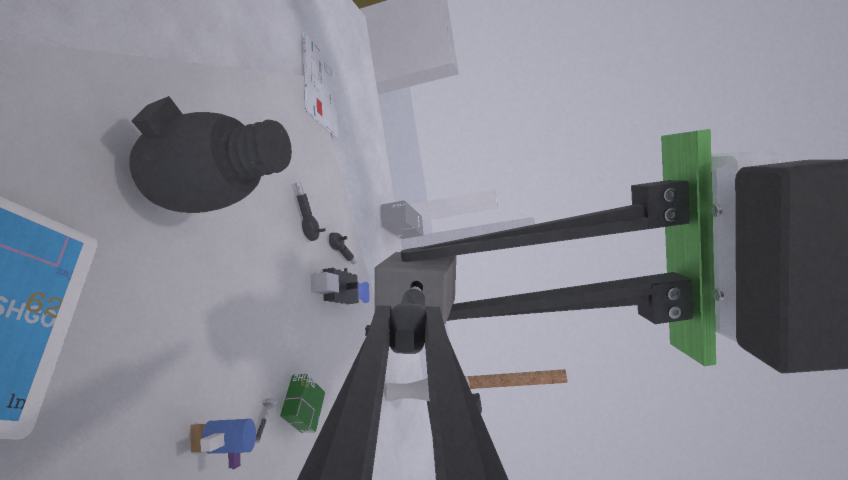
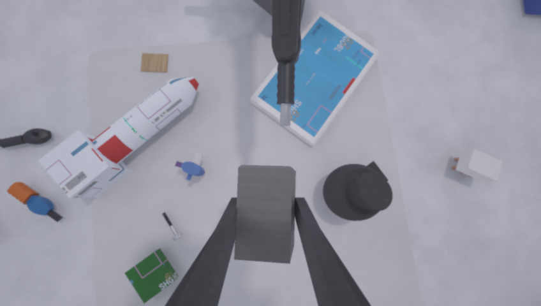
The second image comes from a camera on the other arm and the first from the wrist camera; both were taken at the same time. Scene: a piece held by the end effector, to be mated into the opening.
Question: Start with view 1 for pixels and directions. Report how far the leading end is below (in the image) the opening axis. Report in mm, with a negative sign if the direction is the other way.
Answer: -2.6
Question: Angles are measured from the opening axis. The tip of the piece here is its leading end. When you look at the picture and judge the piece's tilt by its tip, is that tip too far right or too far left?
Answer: The tip is too far left.
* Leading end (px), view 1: (415, 292)
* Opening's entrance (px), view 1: (416, 287)
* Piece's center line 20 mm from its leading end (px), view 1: (411, 311)
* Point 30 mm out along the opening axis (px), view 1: (397, 312)
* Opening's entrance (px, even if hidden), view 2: (278, 167)
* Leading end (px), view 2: (285, 125)
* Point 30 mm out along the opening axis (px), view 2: (280, 95)
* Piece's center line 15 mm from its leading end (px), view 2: (285, 88)
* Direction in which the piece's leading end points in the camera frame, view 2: [-0.01, 1.00, 0.04]
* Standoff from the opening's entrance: 16.7 mm
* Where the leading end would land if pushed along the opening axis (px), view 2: (284, 166)
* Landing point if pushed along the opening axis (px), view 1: (424, 280)
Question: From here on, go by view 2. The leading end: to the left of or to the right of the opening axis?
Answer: Right
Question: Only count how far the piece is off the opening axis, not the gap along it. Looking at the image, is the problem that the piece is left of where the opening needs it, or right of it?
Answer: It's right of it.
